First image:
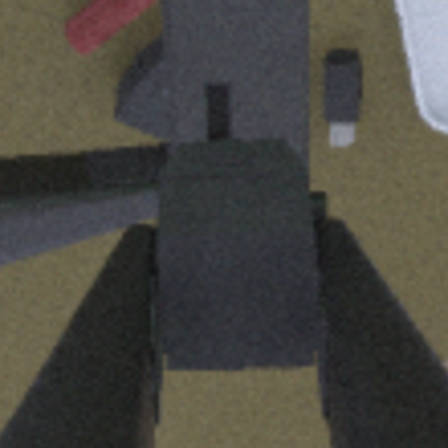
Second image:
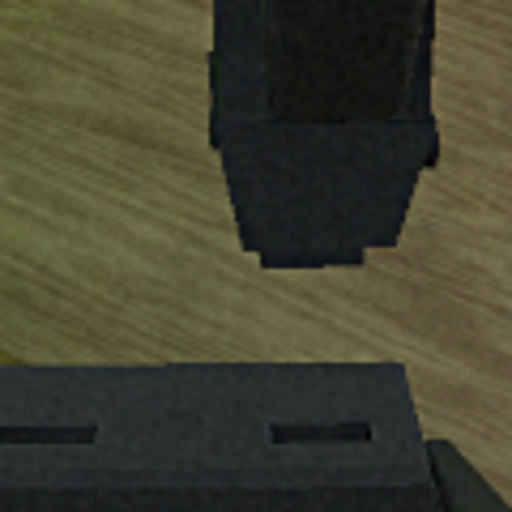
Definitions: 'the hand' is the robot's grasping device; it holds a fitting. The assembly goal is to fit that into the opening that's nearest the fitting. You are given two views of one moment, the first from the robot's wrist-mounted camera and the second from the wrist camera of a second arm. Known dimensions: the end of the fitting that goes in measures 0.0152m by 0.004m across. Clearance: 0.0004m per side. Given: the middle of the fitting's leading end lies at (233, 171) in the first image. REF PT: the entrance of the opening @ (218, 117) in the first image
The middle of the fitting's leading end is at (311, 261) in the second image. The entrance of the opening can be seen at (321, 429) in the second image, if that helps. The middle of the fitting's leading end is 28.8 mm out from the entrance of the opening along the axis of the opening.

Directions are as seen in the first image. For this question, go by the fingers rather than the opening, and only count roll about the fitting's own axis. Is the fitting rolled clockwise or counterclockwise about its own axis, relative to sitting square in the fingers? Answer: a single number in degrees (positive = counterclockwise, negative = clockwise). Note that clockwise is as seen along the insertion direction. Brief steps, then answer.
Across its tip, its midline runs from (223, 171) to (243, 170)
Square in the fingers, that would run from (223, 171) to (243, 170)
So it's rolled about 0°
Answer: 0

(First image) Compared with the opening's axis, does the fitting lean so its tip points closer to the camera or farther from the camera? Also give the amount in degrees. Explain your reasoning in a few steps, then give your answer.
If it were straight, the fitting would be seen about 30° from end-on
It's seen about 28° from end-on
Its tail end leans 30 - 28 = 2° closer to the camera, so its tip points farther from the camera
Answer: Farther, 2°

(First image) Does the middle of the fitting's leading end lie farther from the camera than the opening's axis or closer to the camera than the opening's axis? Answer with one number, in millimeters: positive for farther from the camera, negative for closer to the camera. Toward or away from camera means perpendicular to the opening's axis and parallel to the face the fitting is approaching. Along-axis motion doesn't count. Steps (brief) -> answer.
The first image: tip at (233, 171), opening at (218, 117)
The second image: tip at (311, 261), opening at (321, 429)
Let g be the gap along the axis, d the offset away from the first image's camera, and s the offset to the right in the first image
s ≈ 3.2 mm
In the first image it looks 10.5 mm out along the axis: 0.46 g + 0.89 d - 0.01 s = 10.5
In the second image it looks 24.3 mm out along the axis: 0.78 g + 0.07 d + 0.62 s = 24.3
Solving: g = 28.9 mm, d = -3.1 mm
Answer: -3.1

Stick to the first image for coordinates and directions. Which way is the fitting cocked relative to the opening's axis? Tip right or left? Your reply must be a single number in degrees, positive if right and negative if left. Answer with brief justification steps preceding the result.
Tip at (233, 171)
30 mm back along its center line: (236, 252)
If it were straight, that would be at (234, 256)
The difference has a component of 1.9 px right
At about 5.78 px/mm, that's 1.9 / 5.78 = 0.3 mm
Its tail end leans asin(0.3 / 30) = 1° that way, so its tip points left
Answer: -1

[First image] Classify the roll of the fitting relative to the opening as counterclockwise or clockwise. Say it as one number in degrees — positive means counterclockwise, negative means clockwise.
0

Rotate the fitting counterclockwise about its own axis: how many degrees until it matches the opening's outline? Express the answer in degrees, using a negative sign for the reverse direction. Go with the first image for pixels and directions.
0

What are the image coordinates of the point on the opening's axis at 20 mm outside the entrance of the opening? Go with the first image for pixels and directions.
(217, 162)

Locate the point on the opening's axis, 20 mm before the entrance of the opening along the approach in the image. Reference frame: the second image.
(329, 323)

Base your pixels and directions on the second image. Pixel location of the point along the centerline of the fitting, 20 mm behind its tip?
(314, 136)

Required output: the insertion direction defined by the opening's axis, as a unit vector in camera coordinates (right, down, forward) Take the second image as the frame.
[0.01, 0.84, 0.54]

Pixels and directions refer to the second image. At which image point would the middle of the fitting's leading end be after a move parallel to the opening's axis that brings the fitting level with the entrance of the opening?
(301, 416)

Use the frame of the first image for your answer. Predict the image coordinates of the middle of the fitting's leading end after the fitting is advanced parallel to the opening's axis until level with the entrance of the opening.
(233, 105)
